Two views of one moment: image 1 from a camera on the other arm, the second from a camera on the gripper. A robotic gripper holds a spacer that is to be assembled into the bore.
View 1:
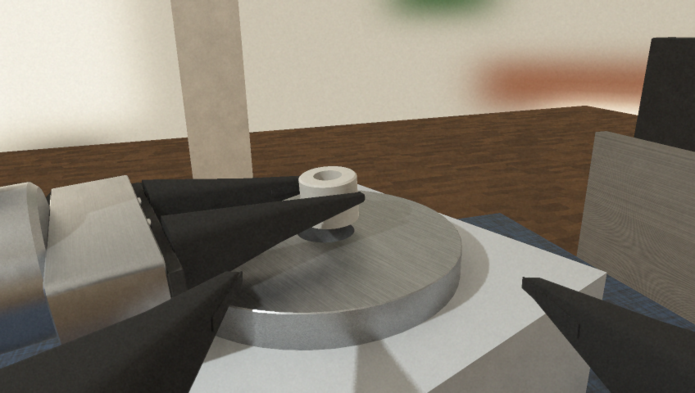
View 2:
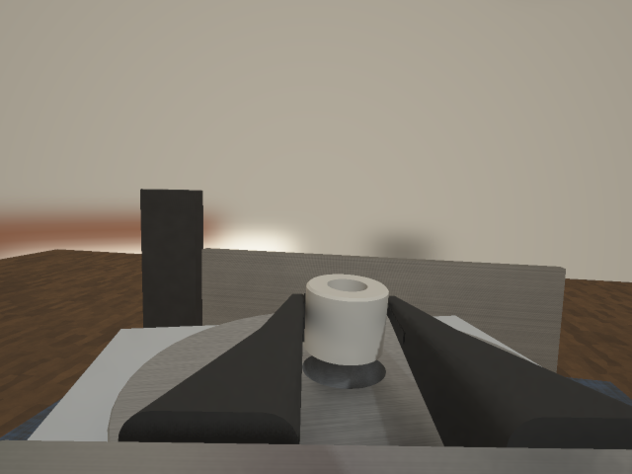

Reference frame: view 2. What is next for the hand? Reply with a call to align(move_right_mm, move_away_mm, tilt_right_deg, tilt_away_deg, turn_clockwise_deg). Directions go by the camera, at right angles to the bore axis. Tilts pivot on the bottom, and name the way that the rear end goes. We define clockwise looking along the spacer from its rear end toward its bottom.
align(0.6, -3.7, -2, 3, 0)
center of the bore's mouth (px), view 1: (325, 230)
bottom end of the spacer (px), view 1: (330, 216)
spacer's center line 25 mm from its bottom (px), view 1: (327, 177)
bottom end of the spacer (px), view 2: (343, 345)
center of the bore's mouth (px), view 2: (343, 367)
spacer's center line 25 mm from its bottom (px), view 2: (347, 288)
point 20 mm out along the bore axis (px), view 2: (345, 320)
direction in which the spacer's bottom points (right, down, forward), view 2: [-0.05, 0.98, 0.17]
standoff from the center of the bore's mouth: 8 mm
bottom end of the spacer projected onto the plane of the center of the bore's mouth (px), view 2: (342, 363)
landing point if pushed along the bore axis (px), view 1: (331, 229)
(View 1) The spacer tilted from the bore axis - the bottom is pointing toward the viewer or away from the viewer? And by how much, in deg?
away, 3°
